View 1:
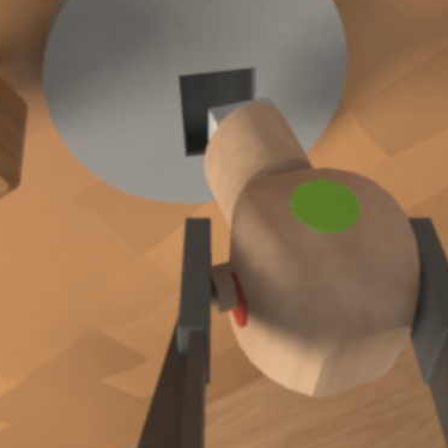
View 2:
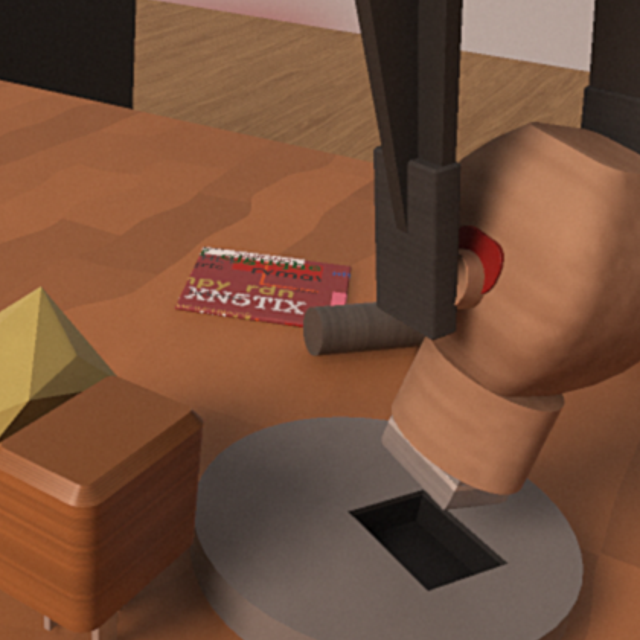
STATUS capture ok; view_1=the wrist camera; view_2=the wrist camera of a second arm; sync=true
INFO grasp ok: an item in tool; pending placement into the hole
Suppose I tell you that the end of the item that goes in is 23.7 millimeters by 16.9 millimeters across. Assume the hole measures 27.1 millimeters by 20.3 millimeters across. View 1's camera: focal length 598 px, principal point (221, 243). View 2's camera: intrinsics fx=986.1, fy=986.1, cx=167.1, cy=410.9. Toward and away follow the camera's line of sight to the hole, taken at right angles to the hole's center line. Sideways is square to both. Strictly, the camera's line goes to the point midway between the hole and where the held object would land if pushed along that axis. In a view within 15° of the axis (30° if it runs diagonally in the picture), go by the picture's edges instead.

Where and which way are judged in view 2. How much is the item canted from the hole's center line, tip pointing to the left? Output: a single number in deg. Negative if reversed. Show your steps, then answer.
Tip at (440, 473)
50 mm back along its center line: (542, 268)
If it were straight, that would be at (492, 260)
The difference has a component of 51.1 px to the right
At about 5.5 px/mm, that's 51.1 / 5.5 = 9.3 mm
Its rear end leans asin(9.3 / 50) = 11° that way, so its tip points to the left
Answer: 11
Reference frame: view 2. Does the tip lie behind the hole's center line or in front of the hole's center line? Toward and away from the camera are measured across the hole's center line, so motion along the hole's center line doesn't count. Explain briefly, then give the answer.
View 2: tip at (440, 473), hole at (425, 536)
View 1: tip at (236, 135), hole at (218, 114)
Let g be the gap along the axis, d the offset away from view 2's camera, and s the offset to the right in view 2
s ≈ -0.2 mm
In view 2 it looks 14.1 mm out along the axis: 0.8 g + 0.6 d = 14.1
In view 1 it looks 6.8 mm out along the axis: 0.58 g - 0.43 d + 0.7 s = 6.8
Solving: g = 14.8 mm, d = 3.8 mm
Answer: behind
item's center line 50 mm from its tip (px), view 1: (311, 274)
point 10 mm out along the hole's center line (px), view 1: (224, 134)
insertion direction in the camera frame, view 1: [-0.16, -0.72, 0.68]
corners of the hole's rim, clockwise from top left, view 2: (352, 512), (423, 492), (502, 562), (428, 587)
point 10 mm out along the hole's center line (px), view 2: (434, 501)
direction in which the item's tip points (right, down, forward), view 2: [-0.25, 0.82, 0.52]
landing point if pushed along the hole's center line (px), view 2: (427, 526)
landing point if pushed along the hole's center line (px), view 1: (227, 105)
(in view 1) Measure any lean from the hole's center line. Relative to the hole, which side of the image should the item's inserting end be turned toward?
Right
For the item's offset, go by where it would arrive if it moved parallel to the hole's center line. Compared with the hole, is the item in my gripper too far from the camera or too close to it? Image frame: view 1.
It's too close to the camera.
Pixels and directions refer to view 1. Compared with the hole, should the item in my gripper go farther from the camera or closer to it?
It should go farther from the camera.
